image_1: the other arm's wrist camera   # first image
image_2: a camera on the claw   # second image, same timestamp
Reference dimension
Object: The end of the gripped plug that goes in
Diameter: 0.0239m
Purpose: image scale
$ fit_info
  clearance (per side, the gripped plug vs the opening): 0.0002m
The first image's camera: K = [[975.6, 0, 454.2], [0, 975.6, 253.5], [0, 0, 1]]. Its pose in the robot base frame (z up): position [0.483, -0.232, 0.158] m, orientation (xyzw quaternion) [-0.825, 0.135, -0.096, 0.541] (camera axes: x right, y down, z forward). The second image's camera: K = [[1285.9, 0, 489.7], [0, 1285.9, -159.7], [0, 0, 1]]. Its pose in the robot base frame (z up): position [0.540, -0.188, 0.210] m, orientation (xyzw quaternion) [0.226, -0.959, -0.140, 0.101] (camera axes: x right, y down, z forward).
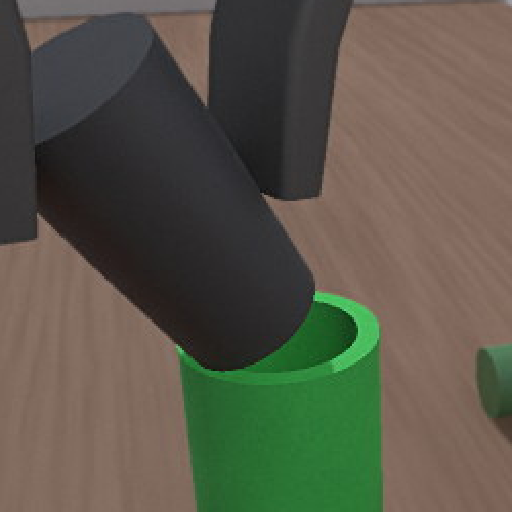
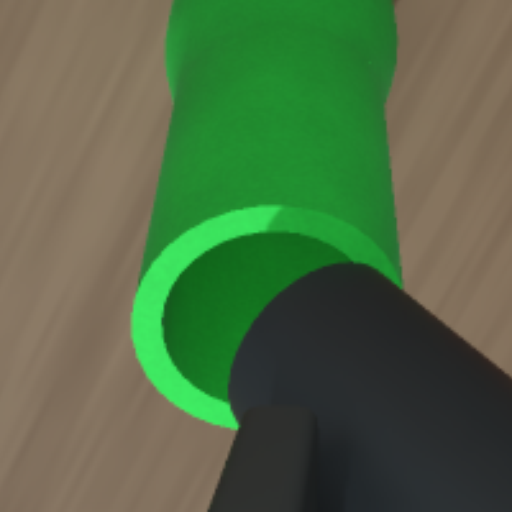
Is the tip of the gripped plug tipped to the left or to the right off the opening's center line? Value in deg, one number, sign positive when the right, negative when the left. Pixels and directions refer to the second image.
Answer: -31
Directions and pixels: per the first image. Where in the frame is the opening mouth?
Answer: (280, 333)
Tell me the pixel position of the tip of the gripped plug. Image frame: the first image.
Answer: (250, 311)
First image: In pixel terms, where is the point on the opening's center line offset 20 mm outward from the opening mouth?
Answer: (272, 212)
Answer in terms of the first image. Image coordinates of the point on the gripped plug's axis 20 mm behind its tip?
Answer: (176, 221)
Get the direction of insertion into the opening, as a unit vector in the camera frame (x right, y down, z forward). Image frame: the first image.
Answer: [-0.01, 0.92, 0.40]
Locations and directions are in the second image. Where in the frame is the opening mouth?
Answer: (270, 322)
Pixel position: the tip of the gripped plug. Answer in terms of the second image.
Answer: (316, 351)
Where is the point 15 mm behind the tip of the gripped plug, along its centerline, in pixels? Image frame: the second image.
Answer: (393, 434)
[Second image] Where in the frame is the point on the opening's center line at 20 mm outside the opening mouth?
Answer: (264, 456)
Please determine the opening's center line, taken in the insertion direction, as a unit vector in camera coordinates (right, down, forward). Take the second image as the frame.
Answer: [-0.13, -0.31, 0.94]
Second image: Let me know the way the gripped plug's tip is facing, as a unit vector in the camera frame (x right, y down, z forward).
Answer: [-0.62, -0.28, 0.73]
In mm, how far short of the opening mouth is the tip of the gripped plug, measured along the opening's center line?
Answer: 5.7 mm
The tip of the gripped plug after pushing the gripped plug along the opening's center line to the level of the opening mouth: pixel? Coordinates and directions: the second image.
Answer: (316, 316)
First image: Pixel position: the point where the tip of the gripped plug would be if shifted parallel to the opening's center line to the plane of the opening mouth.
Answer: (253, 344)
